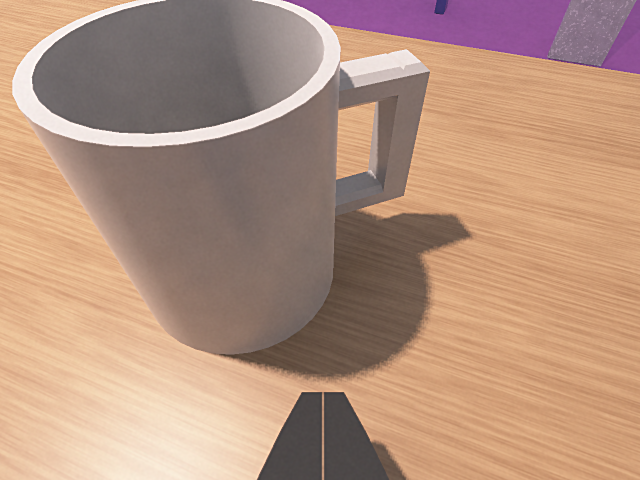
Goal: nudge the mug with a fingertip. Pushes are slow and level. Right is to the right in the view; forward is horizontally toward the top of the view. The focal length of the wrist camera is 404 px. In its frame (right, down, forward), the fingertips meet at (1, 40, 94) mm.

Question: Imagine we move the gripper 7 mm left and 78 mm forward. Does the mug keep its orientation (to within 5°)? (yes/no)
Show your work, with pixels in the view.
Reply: The push goes from (322, 412) to (303, 184).
In the view, it goes mostly up.
The center of mass is at (244, 194). Projected to the push's height, it's at (249, 218).
The push's line passes right of the center of mass.
Pushing up, right of the center of mass, turns it counterclockwise.
Answer: no
